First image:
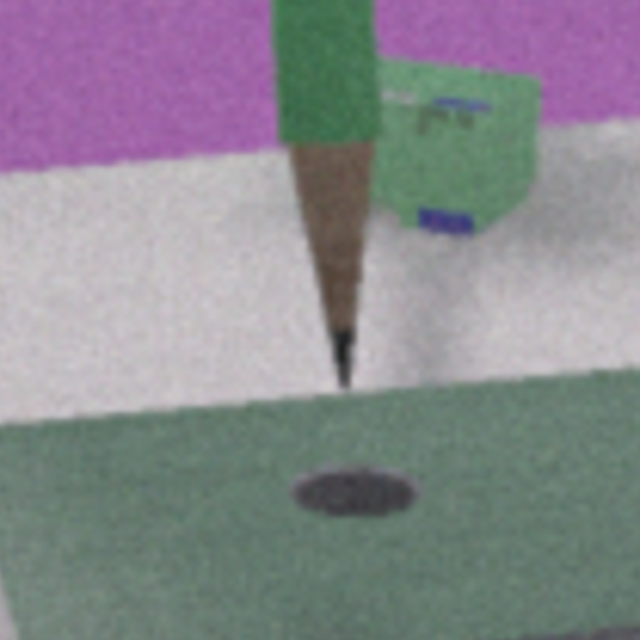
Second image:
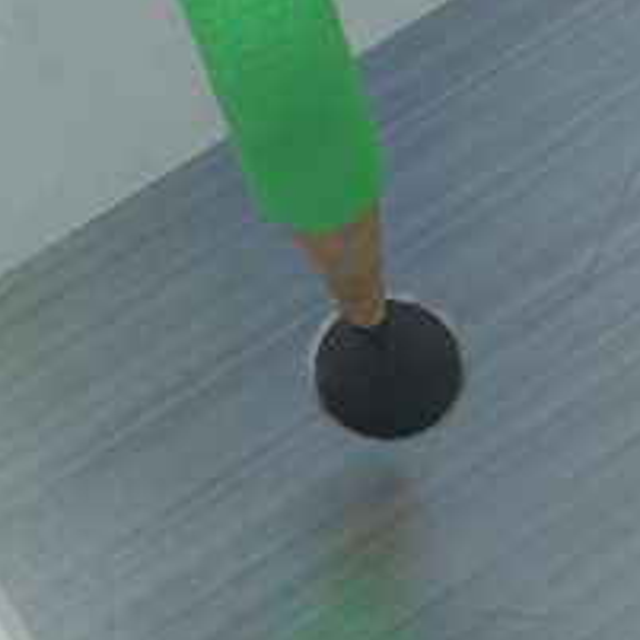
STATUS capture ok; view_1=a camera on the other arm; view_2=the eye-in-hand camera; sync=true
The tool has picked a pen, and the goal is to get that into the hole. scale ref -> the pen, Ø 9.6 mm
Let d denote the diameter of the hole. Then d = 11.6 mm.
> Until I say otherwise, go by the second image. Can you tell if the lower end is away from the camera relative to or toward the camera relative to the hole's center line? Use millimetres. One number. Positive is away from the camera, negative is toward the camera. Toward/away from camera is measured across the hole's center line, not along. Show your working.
The second image: lower end at (381, 352), hole at (387, 365)
The first image: lower end at (345, 388), hole at (355, 489)
Let g be the gap along the axis, d the offset away from the second image's camera, and s the offset to the right in the second image
s ≈ -0.3 mm
In the second image it looks 1.0 mm out along the axis: 0.4 g + 0.92 d = 1.0
In the first image it looks 9.1 mm out along the axis: 0.92 g + 0.39 d - 0.08 s = 9.1
Solving: g = 11.5 mm, d = -3.9 mm
=> -3.9

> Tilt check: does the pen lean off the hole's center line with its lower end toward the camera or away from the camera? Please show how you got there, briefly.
If it were straight, the pen would be seen about 24° from end-on
It's seen about 34° from end-on
Its tail end leans 34 - 24 = 10° away from the camera, so its lower end points toward the camera
=> Toward

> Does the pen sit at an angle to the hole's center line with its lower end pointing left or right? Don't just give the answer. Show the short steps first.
Lower end at (381, 352)
30 mm back along its center line: (296, 113)
If it were straight, that would be at (355, 167)
The difference has a component of 50.5 px left
At about 14.84 px/mm, that's 50.5 / 14.84 = 3.4 mm
Its tail end leans asin(3.4 / 30) = 7° that way, so its lower end points right
=> Right
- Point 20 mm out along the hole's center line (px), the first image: (359, 287)
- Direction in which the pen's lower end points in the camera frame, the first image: [0.06, 1.00, 0.04]
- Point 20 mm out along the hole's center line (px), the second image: (372, 253)
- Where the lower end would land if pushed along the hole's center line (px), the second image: (390, 414)
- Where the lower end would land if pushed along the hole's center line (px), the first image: (343, 506)

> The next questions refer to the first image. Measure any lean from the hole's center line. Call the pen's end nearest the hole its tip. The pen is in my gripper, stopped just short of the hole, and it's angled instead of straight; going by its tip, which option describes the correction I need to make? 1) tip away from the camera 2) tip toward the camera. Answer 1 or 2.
1

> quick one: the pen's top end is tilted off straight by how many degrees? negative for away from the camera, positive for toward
-11°
